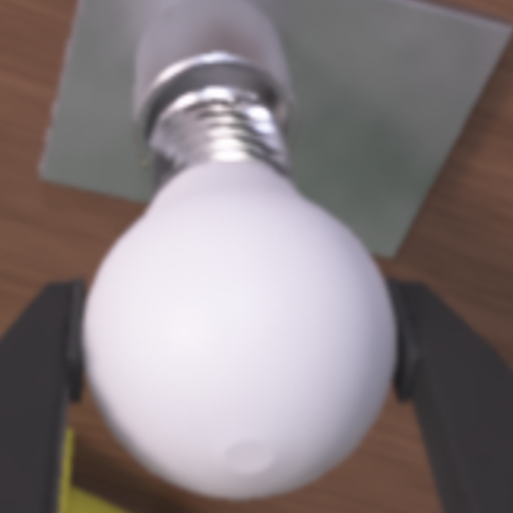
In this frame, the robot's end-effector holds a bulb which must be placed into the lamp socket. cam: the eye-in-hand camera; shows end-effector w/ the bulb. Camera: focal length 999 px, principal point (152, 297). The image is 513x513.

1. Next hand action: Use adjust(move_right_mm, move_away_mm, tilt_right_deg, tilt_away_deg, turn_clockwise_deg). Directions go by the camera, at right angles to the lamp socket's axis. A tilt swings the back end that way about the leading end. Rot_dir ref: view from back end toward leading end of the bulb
adjust(0.0, 0.0, 0, 0, 0)
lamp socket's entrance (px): (216, 133)
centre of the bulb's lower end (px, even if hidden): (217, 146)
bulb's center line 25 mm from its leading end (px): (225, 223)
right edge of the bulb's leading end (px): (280, 139)
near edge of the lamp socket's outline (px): (209, 67)
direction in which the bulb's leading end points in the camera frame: [0.00, -0.63, 0.77]
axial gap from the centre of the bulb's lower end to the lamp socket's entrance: 5 mm
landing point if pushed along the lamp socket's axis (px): (216, 133)
